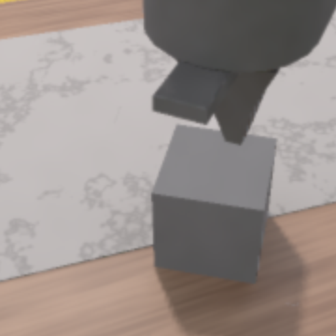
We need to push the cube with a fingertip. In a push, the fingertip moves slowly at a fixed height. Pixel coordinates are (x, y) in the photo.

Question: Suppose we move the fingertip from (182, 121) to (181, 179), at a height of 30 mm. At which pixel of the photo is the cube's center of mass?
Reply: (215, 202)

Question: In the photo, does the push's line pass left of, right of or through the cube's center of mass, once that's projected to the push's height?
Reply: Left of it

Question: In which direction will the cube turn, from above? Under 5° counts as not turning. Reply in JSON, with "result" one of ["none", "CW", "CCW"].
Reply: {"result": "CCW"}
